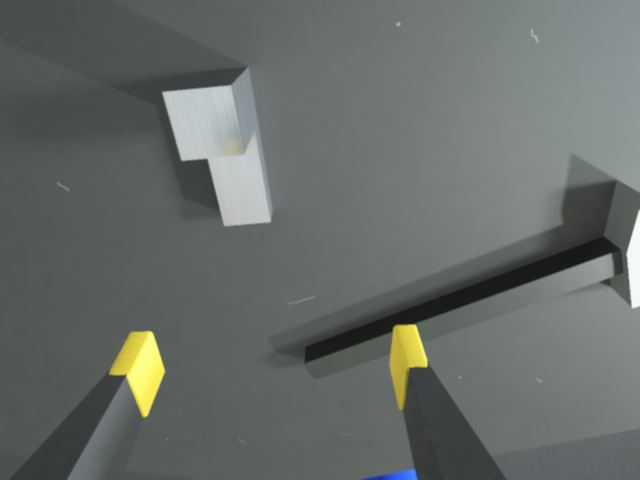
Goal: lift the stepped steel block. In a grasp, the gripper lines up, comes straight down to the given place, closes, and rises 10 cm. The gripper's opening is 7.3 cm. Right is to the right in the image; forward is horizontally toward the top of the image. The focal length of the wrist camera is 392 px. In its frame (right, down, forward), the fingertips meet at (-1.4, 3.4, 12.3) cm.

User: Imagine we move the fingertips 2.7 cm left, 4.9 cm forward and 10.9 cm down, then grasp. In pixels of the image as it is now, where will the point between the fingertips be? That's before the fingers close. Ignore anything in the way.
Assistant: (230, 107)

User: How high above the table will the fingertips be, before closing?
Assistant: 1.8 cm

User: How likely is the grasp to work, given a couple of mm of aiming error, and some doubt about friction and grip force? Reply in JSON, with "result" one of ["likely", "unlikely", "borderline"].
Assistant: {"result": "likely"}

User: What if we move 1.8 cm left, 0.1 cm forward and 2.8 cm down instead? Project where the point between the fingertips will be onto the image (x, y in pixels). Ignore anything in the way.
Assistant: (231, 291)

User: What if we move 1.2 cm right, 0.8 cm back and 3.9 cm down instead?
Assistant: (312, 290)

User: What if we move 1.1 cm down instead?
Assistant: (276, 324)

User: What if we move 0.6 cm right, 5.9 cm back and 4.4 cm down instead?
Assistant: (301, 365)

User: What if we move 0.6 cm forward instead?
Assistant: (274, 334)

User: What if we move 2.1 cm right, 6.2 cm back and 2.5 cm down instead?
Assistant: (335, 403)

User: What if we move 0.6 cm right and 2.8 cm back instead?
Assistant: (298, 404)
